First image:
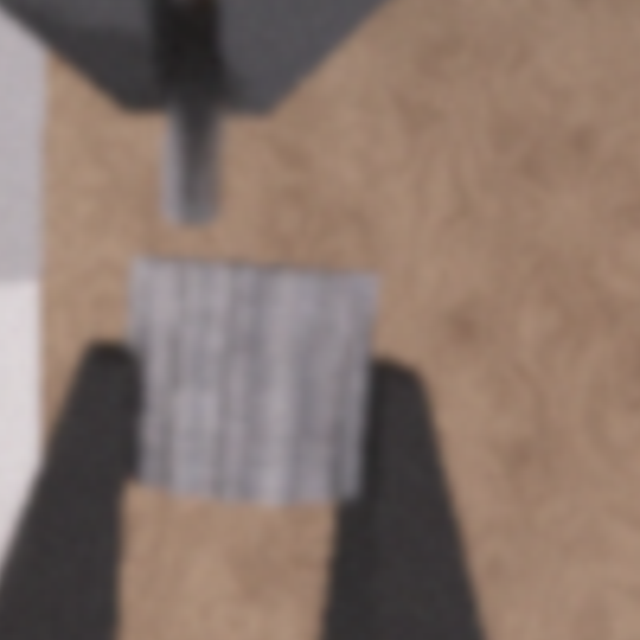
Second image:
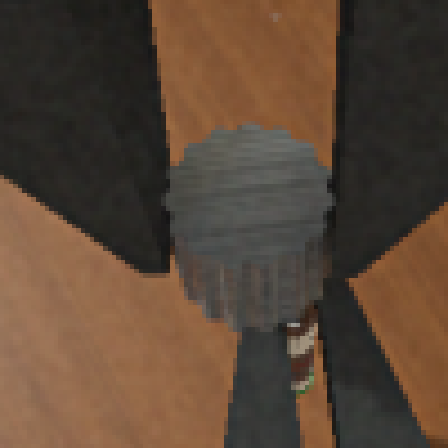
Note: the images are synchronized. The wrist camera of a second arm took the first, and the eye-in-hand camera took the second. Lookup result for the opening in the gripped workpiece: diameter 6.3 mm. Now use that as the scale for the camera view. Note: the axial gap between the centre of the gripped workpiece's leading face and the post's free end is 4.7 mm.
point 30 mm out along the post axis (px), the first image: [178, 538]
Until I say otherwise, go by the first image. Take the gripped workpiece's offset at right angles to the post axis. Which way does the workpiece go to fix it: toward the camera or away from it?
Away from the camera, 6.2 mm.
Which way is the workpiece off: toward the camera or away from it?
Toward the camera, 6.2 mm.
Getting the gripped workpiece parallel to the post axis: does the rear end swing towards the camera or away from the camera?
towards
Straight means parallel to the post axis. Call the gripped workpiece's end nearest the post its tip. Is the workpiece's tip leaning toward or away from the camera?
It's leaning toward the camera.
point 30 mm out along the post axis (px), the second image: [287, 159]
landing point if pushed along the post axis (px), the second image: [255, 270]
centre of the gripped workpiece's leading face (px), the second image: [253, 262]
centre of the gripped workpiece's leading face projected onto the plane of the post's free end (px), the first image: [257, 215]
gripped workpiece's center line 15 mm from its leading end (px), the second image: [249, 212]
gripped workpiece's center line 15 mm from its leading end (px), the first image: [243, 426]
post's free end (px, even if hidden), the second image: [289, 228]
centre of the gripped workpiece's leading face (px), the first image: [255, 265]
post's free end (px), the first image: [191, 226]
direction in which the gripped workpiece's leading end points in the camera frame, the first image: [0.07, -1.00, -0.03]
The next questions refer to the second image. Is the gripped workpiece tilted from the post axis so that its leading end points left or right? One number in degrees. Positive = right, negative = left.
-2
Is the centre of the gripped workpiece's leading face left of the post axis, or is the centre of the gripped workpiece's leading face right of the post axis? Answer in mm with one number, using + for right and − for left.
-6.0
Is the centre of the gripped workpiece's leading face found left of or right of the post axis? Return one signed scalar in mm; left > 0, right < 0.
6.0
